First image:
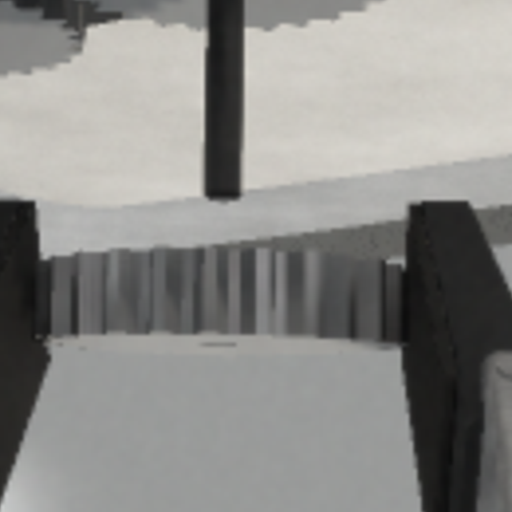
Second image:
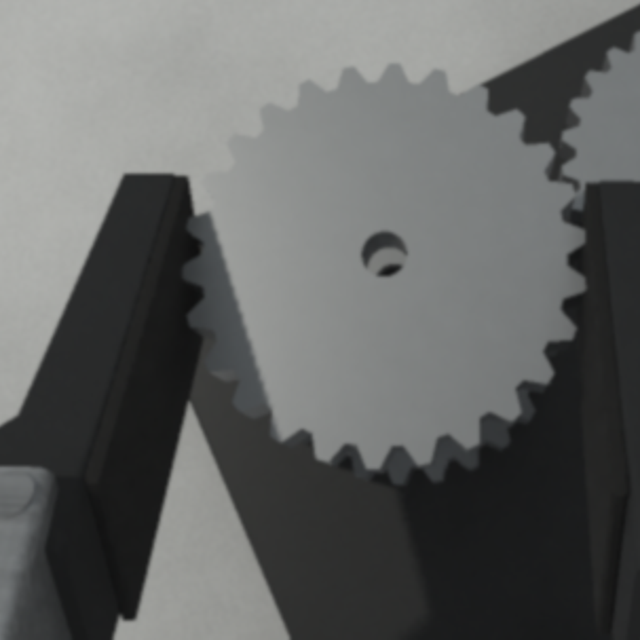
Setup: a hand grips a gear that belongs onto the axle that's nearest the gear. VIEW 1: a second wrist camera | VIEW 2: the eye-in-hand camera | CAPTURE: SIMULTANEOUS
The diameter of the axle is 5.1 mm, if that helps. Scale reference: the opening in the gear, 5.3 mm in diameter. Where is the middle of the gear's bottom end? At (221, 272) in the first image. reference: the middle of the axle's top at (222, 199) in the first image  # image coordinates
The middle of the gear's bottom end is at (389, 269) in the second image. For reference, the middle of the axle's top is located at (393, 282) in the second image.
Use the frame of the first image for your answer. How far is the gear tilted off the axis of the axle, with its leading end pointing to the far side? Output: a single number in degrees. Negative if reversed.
0
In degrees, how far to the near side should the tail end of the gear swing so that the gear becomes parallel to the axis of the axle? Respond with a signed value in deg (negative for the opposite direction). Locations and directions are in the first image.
0
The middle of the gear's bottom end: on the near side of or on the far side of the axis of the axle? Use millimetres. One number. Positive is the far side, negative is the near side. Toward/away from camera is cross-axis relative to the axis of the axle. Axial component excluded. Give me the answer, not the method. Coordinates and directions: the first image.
-0.1
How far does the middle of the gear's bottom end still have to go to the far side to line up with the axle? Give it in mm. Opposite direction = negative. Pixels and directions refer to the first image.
0.1
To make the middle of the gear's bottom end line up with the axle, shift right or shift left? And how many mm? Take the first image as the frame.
0.0 mm
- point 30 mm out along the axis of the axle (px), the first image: (220, 437)
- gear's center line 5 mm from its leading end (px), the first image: (220, 311)
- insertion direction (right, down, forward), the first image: [0.00, -0.97, 0.26]
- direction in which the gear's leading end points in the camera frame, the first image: [0.00, -0.97, 0.26]
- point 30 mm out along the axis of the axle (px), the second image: (376, 231)
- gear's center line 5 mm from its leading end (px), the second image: (386, 261)
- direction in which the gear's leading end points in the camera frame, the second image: [0.02, 0.38, 0.93]
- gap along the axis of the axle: 9.3 mm
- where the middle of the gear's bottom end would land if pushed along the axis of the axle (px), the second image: (393, 283)
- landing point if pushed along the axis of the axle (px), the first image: (222, 199)
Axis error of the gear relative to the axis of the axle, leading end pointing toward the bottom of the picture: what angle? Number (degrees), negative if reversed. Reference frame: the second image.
0
